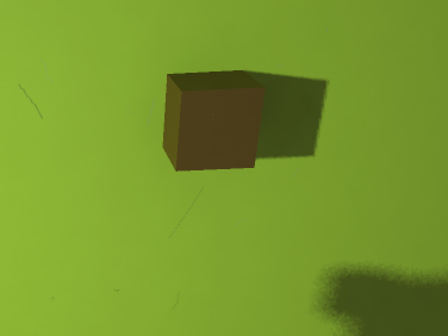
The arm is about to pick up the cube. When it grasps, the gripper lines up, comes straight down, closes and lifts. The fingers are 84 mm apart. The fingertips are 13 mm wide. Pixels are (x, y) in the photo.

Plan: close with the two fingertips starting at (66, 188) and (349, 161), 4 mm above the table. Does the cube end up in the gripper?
No.
